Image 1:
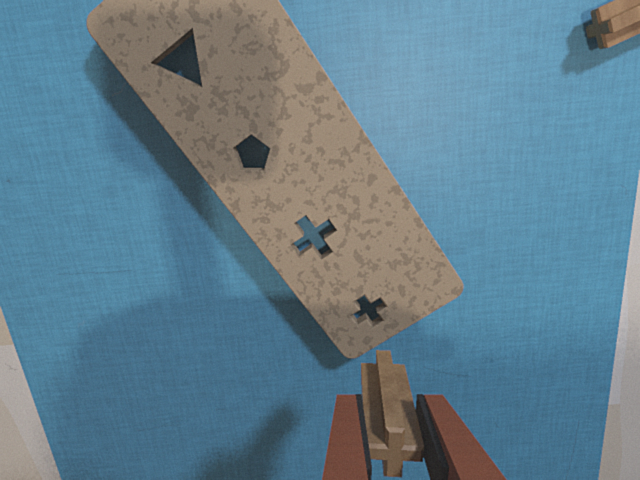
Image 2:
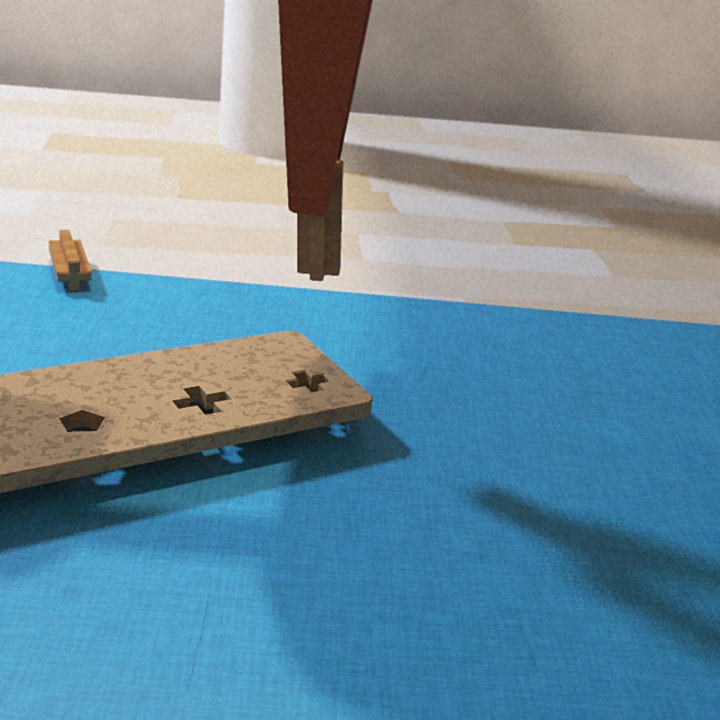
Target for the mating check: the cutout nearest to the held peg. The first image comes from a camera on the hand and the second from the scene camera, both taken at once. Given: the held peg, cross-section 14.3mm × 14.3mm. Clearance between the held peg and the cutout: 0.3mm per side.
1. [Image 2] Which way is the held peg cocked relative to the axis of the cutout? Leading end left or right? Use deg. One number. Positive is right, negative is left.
4
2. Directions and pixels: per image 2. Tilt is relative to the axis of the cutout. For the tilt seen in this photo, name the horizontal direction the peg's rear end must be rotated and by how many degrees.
Right, 4°
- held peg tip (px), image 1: (382, 368)
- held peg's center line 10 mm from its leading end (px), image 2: (319, 245)
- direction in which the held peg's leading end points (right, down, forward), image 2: [-0.03, 0.86, 0.50]
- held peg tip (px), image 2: (318, 272)
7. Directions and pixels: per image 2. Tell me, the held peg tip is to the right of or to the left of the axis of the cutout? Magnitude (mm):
0.0 mm
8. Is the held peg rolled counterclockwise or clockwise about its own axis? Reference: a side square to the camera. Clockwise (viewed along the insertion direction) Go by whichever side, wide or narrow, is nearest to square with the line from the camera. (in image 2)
clockwise
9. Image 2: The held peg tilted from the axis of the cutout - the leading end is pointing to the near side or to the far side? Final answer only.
far side
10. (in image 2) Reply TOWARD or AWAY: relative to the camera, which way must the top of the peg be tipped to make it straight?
AWAY
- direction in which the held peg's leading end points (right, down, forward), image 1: [0.07, -0.24, 0.97]
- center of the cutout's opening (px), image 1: (368, 311)
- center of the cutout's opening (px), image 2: (308, 380)
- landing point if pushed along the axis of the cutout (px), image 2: (308, 380)
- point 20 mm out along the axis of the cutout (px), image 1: (374, 335)
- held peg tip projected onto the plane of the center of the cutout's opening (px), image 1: (368, 311)
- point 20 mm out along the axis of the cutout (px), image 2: (313, 329)
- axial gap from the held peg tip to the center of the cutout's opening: 41.1 mm
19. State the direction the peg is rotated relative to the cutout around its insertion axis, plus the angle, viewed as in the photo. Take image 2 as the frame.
clockwise, 35°
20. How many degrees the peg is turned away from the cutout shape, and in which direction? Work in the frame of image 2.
35° clockwise
